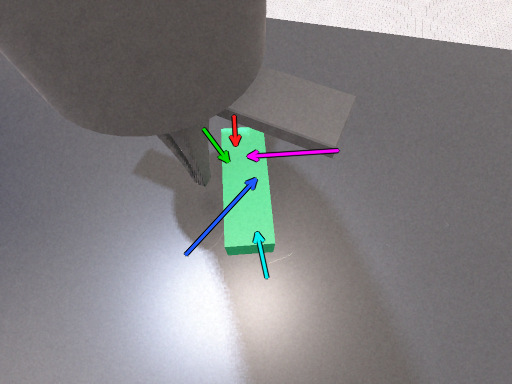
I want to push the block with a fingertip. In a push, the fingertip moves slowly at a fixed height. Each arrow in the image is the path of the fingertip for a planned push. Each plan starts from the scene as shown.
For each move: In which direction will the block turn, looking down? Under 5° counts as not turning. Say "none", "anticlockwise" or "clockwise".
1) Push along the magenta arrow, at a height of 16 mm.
anticlockwise
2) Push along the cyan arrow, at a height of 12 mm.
none
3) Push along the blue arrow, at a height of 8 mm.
anticlockwise
